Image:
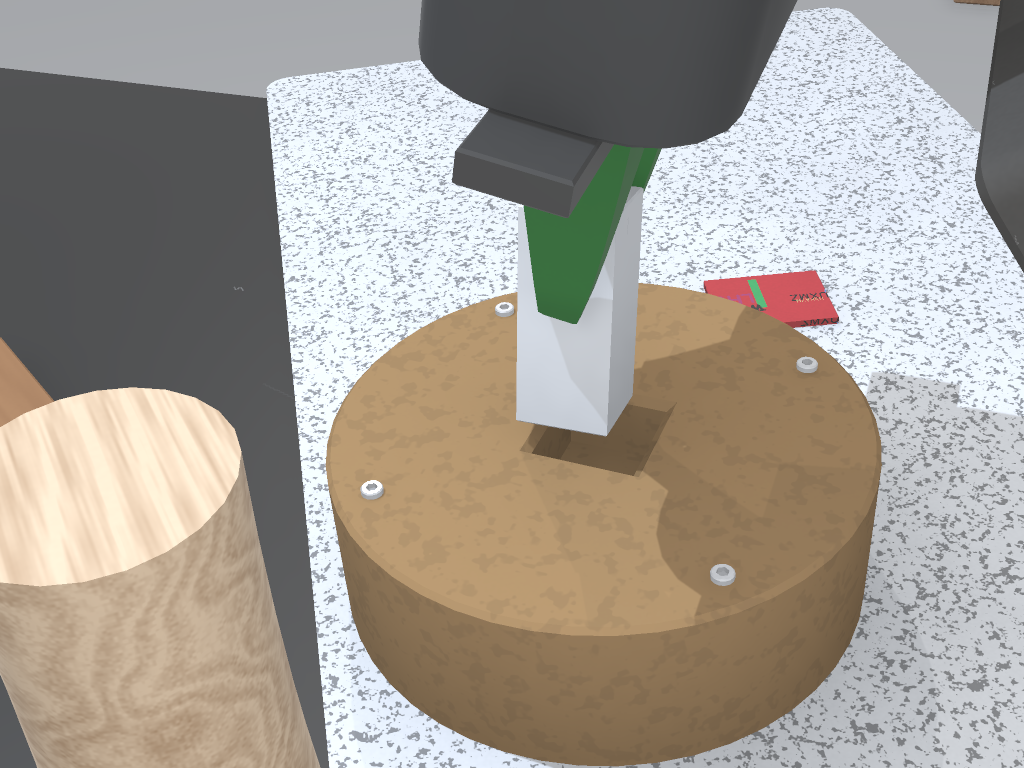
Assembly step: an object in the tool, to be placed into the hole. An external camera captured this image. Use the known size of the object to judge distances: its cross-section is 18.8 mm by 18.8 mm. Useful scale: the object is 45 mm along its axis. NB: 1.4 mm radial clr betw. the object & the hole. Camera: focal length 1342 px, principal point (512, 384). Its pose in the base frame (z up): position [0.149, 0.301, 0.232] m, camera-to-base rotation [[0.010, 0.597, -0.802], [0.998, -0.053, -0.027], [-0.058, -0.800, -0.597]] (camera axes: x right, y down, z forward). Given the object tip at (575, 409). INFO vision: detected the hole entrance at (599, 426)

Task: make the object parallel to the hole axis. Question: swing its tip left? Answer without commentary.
no

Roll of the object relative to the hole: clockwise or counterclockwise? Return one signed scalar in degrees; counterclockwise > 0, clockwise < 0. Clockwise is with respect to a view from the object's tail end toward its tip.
3

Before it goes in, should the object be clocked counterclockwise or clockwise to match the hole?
clockwise

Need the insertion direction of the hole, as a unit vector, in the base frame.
[0.00, 0.00, -1.00]

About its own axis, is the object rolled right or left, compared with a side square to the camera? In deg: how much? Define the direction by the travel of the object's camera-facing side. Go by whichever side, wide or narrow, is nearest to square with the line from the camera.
17 degrees left

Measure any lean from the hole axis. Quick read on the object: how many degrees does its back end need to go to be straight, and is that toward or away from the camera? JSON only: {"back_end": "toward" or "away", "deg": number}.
{"back_end": "toward", "deg": 11}

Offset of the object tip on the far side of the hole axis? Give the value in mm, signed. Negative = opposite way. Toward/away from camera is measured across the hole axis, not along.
1.9

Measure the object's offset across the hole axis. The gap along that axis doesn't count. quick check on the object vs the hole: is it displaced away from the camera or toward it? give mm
away from the camera, 1.9 mm

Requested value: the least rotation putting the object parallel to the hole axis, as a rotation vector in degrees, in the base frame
[4, 10, 0]

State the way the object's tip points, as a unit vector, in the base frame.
[0.18, -0.07, -0.98]

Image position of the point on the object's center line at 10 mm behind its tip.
(576, 364)

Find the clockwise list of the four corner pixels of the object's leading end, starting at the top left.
(546, 382), (632, 397), (606, 437), (516, 421)

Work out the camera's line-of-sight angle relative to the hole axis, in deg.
51

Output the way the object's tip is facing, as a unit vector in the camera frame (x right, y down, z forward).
[-0.01, 0.90, 0.44]

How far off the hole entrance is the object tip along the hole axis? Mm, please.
3.1 mm

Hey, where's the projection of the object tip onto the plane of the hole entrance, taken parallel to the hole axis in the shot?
(575, 421)

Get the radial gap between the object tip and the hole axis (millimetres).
5.2
